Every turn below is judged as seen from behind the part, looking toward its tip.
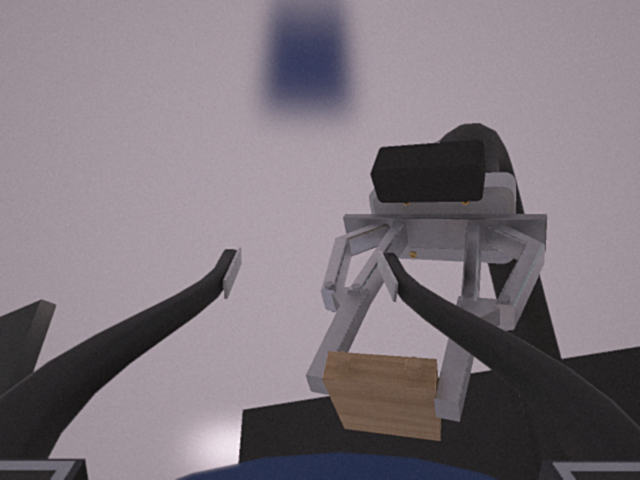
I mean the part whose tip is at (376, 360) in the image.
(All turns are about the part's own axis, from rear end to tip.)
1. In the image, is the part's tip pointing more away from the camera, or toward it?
toward
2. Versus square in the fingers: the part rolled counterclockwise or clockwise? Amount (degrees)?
clockwise, 7°
